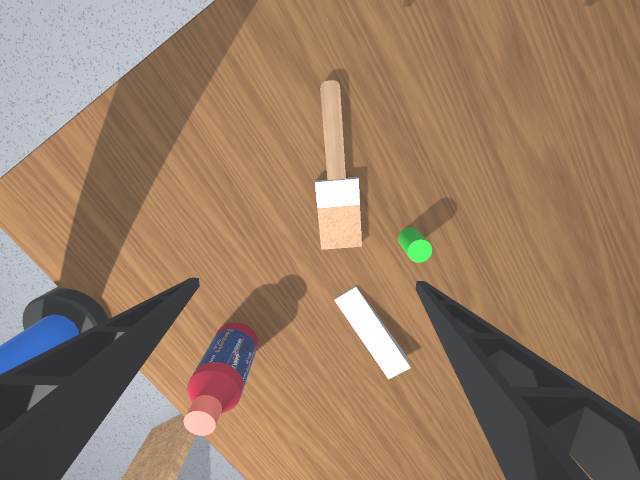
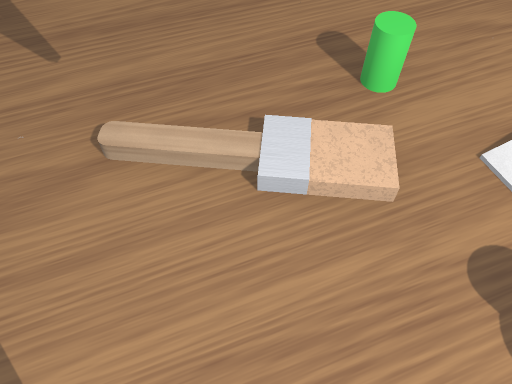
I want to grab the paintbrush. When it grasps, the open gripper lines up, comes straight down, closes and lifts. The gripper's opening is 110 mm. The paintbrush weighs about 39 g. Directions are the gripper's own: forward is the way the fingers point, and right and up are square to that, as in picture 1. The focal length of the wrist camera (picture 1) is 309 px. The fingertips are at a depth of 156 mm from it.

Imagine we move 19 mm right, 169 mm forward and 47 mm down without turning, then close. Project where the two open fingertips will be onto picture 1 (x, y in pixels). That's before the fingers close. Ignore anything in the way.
[283, 252] and [386, 253]

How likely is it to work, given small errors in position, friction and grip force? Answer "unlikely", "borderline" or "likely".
unlikely
